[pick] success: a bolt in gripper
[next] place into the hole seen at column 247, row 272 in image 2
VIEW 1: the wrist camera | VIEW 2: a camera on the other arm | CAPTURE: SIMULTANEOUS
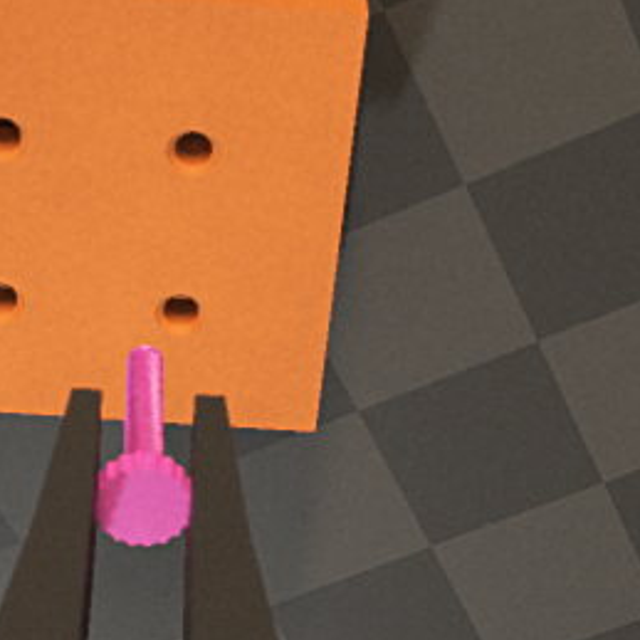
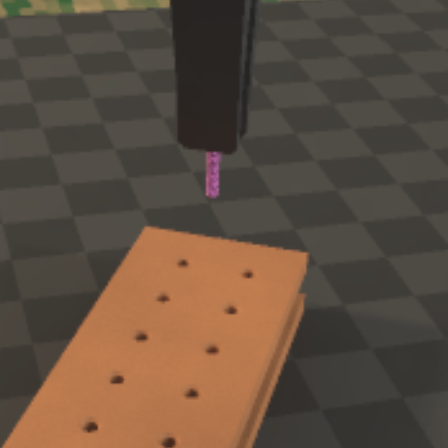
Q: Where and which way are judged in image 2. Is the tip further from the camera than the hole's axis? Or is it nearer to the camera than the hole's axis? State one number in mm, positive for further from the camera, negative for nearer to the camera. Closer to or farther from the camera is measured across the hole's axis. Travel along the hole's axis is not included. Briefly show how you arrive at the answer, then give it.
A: Image 2: tip at (212, 194), hole at (247, 272)
Image 1: tip at (145, 359), hole at (180, 314)
Let g be the gap along the axis, d the offset away from image 2's camera, and s the offset to the right in image 2
s ≈ -9.5 mm
In image 2 it looks 18.0 mm out along the axis: 0.85 g + 0.53 d + 0.01 s = 18.0
In image 1 it looks -2.7 mm across the axis (right is positive): 0.98 d + 0.19 s = -2.7
Solving: g = 21.9 mm, d = -0.9 mm
Answer: -0.9

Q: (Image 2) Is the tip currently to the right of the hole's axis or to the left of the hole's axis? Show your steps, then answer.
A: Tip at (212, 194), hole at (247, 272)
Gap along the axis ≈ 21.9 mm
Pushed straight in, it lands at (209, 272)
Its miss has a component of 38.8 px to the left
Scale that way ≈ 4.07 px/mm
Offset = 38.8 / 4.07 = 9.5 mm
Answer: left
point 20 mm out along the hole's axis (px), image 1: (176, 439)
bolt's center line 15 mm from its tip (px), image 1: (143, 469)
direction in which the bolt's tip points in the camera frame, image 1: [-0.03, -0.57, 0.82]
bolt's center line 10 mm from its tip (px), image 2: (213, 156)
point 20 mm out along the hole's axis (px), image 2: (251, 201)
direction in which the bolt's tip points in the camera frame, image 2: [-0.05, 0.89, 0.45]
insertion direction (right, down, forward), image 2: [-0.05, 0.88, 0.47]
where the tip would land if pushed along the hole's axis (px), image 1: (152, 226)
